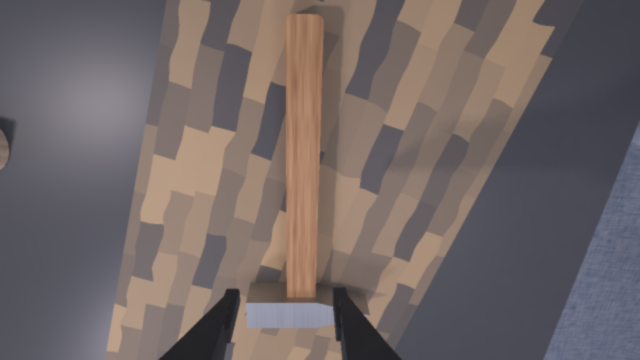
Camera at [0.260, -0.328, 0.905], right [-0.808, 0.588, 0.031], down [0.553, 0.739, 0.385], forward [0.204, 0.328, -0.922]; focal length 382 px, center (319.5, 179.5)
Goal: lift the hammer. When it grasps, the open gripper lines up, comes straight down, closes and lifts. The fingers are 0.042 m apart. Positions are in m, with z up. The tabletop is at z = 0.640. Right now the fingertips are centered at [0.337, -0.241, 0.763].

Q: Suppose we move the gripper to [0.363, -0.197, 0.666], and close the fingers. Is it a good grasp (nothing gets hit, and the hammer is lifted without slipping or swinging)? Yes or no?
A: No
